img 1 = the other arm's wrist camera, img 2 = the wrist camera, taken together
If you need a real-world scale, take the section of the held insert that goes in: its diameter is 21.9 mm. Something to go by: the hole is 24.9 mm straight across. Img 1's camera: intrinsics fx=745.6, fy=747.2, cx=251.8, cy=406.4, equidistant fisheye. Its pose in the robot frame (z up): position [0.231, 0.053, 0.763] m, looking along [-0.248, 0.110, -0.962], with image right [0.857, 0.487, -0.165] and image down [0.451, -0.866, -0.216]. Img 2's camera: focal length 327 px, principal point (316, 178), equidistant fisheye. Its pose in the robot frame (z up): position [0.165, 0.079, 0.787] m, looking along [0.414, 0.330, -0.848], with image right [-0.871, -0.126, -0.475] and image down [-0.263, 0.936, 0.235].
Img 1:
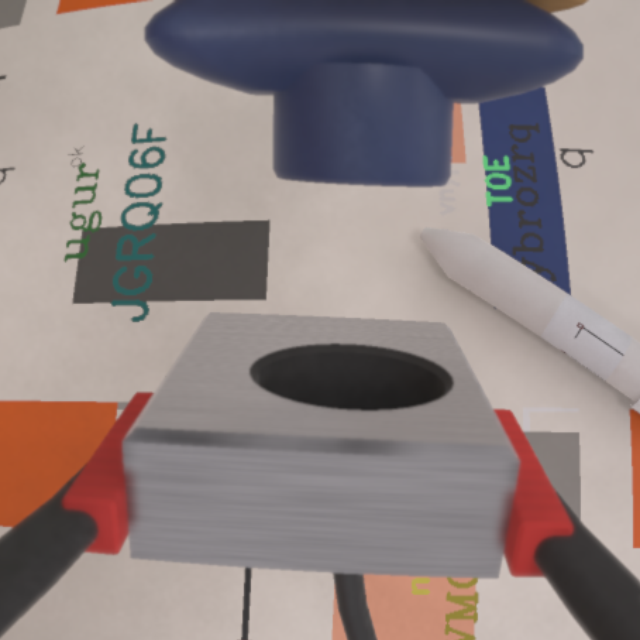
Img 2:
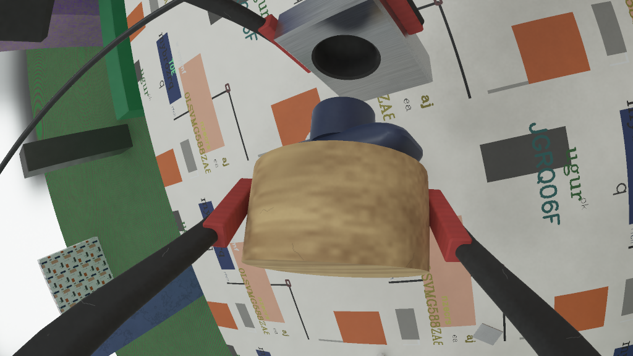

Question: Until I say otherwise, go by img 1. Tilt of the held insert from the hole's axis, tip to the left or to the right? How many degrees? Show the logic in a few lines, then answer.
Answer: Tip at (361, 179)
20 mm back along its center line: (364, 19)
If it were straight, that would be at (365, 19)
The difference has a component of 0.6 px to the left
At about 8.3 px/mm, that's 0.6 / 8.3 = 0.1 mm
Its rear end leans asin(0.1 / 20) = 0° that way
=> 0 degrees
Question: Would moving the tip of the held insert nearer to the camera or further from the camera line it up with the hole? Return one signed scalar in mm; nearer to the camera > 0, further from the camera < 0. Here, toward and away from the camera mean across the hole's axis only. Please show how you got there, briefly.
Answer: Img 1: tip at (361, 179), hole at (351, 372)
Img 2: tip at (343, 113), hole at (346, 59)
Let g be the gap along the axis, d the offset away from img 1's camera, and s the offset to the right in img 1
s ≈ 0.1 mm
In img 1 it looks 23.8 mm out along the axis: 0.95 g + 0.32 d = 23.8
In img 2 it looks 0.0 mm across the axis (right is positive): 0.53 d - 0.85 s = 0.0
Solving: g = 25.0 mm, d = 0.2 mm
=> 0.2
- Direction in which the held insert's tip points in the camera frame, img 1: [-0.01, 0.93, 0.36]
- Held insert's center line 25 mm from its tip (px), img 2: (340, 181)
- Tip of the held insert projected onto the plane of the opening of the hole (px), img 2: (346, 59)
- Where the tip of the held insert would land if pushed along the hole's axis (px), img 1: (352, 372)
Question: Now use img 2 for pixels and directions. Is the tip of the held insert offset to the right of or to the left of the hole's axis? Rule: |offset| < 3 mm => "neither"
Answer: neither
